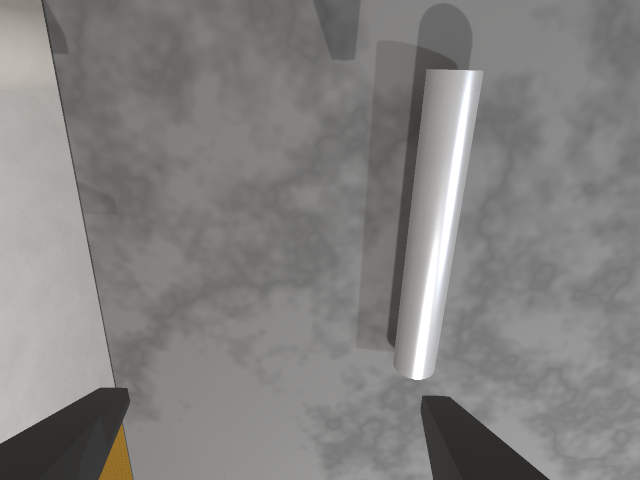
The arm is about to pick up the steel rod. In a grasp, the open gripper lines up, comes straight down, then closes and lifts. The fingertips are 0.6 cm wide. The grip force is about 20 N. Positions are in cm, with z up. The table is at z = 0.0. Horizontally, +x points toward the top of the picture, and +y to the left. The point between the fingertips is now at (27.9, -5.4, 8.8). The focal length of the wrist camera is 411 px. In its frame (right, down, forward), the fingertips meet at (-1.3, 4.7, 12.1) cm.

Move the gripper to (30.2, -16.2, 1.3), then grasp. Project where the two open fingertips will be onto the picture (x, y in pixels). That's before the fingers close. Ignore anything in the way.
(438, 229) and (635, 234)

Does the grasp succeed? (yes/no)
no

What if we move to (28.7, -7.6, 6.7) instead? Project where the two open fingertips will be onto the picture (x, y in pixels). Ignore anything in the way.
(216, 331) and (474, 337)

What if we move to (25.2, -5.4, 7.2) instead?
(160, 421) and (402, 427)

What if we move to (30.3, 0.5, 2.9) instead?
(35, 239) and (247, 245)

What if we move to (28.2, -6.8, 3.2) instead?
(219, 290) and (425, 295)
